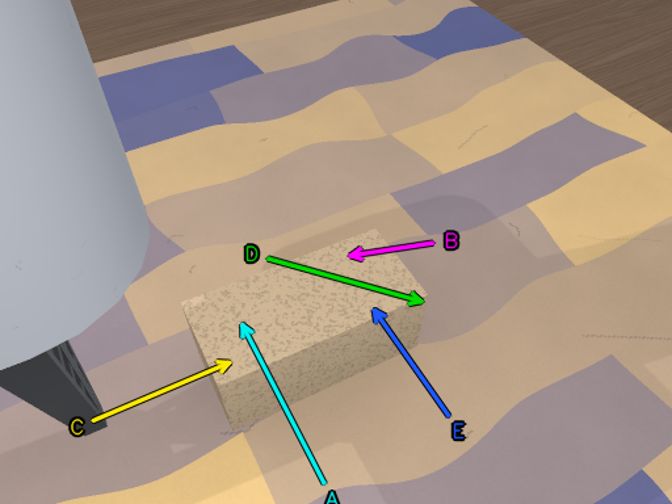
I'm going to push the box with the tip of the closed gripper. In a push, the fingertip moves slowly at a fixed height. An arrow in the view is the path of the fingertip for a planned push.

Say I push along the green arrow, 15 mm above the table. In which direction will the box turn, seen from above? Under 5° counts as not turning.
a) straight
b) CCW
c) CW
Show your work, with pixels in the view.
The push goes from [268, 258] to [421, 301].
In the view, it goes mostly right.
The center of mass is at [307, 325].
The push's line passes above the center of mass.
Pushing right, above the center of mass, turns it clockwise.
Answer: c
